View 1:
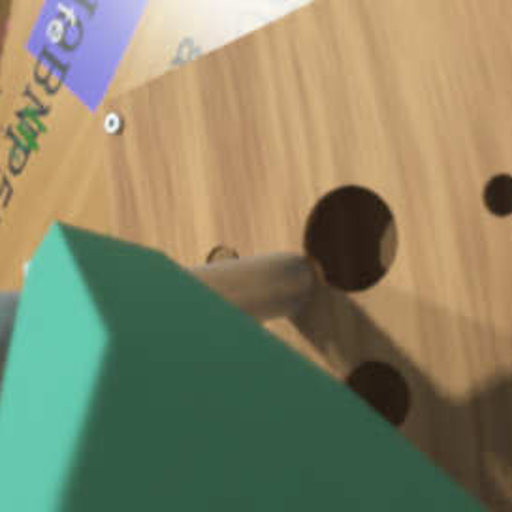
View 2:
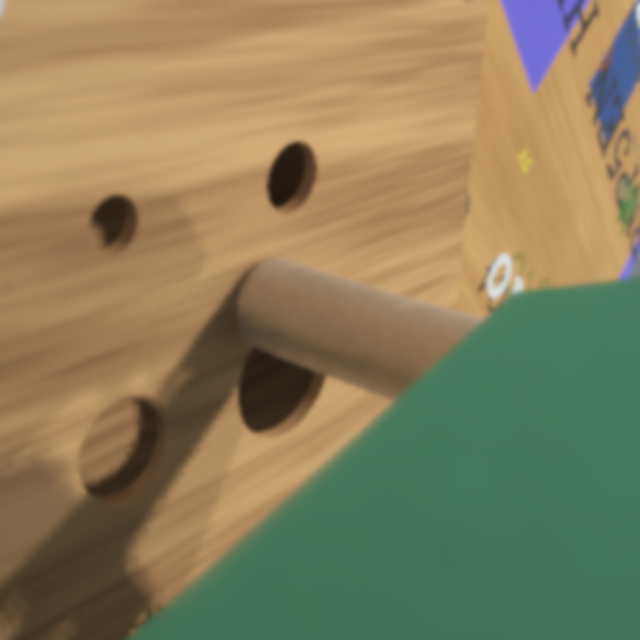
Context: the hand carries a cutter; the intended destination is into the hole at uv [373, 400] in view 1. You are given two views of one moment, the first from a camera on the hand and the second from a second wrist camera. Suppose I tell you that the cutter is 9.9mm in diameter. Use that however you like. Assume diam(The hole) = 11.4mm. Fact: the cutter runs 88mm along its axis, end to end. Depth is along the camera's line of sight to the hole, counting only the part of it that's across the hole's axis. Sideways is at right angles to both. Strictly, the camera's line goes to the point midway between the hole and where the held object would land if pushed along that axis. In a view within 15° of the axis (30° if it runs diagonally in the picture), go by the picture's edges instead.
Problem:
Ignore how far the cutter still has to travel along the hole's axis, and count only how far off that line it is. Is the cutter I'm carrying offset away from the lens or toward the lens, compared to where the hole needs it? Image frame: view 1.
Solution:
It's offset away from the lens.
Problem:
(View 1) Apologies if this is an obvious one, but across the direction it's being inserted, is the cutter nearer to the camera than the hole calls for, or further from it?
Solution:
further
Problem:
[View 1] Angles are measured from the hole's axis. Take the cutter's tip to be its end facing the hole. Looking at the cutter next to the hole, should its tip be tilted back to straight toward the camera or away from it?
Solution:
Its tip should be tilted back away from the camera.
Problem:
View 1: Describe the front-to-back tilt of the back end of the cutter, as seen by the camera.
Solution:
Leaning away from the camera
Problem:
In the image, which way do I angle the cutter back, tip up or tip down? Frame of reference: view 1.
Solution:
Tip down
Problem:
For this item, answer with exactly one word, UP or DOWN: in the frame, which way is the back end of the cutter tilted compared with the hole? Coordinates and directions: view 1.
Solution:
DOWN
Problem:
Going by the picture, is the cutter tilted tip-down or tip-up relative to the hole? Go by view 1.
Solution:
tip-up
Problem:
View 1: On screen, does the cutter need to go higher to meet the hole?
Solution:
No
